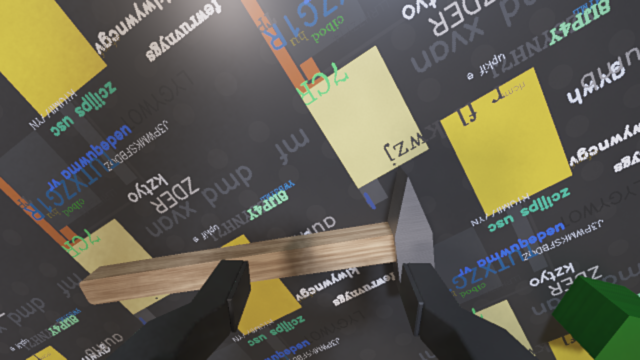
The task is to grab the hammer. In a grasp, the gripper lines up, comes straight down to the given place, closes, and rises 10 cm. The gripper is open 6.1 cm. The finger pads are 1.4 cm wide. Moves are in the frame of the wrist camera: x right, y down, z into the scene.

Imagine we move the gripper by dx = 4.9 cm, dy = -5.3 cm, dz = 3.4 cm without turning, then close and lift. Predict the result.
The fingers miss it, and close on air.

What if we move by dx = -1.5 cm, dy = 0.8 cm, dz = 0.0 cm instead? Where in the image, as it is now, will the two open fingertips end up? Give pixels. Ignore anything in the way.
(214, 294) and (364, 297)

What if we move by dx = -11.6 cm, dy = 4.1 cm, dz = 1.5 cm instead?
(4, 352) and (136, 356)

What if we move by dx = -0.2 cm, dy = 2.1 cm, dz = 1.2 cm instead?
(251, 313) and (388, 316)

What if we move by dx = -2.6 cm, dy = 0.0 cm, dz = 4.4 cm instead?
(222, 249) and (330, 250)

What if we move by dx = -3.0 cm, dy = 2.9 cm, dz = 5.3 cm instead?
(220, 295) and (323, 297)

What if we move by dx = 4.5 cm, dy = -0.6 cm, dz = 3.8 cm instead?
(350, 241) and (464, 243)
